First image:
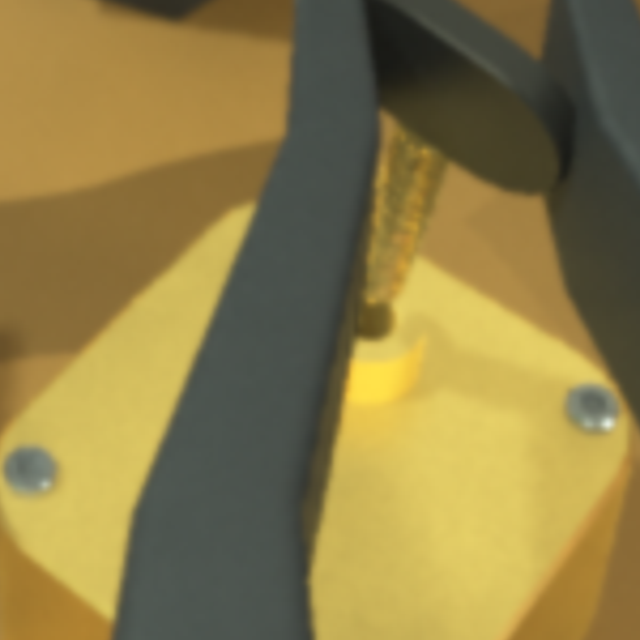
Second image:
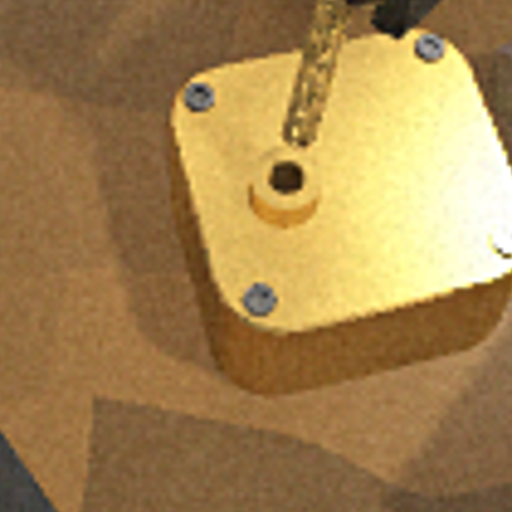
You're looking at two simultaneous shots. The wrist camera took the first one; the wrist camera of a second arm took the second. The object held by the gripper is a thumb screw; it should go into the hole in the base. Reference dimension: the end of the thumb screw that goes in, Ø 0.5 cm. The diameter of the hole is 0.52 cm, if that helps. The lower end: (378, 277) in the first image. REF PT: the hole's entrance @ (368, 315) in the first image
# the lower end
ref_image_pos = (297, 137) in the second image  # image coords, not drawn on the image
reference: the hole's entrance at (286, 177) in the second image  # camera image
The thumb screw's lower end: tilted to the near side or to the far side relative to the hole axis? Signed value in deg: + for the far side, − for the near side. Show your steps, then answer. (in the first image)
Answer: If it were straight, the thumb screw would be seen about 39° from end-on
It's seen about 24° from end-on
Its top leans 39 - 24 = 15° to the near side, so its lower end points to the far side
Answer: 15
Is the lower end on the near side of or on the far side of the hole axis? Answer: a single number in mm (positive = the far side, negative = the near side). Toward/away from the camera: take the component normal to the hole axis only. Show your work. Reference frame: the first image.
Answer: The first image: lower end at (378, 277), hole at (368, 315)
The second image: lower end at (297, 137), hole at (286, 177)
Let g be the gap along the axis, d the offset away from the first image's camera, and s the offset to the right in the first image
s ≈ 0.5 mm
In the first image it looks 3.3 mm out along the axis: 0.62 g + 0.78 d = 3.3
In the second image it looks 5.6 mm out along the axis: 0.48 g - 0.69 d + 0.54 s = 5.6
Solving: g = 8.0 mm, d = -2.1 mm
Answer: -2.1
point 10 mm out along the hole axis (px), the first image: (376, 243)
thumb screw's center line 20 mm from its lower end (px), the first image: (411, 180)
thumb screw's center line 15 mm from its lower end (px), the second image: (319, 59)
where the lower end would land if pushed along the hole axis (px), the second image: (294, 165)
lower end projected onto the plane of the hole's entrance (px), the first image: (372, 335)
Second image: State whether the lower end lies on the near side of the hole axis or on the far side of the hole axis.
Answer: far side
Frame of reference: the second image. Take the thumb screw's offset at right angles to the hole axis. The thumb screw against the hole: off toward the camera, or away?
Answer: away
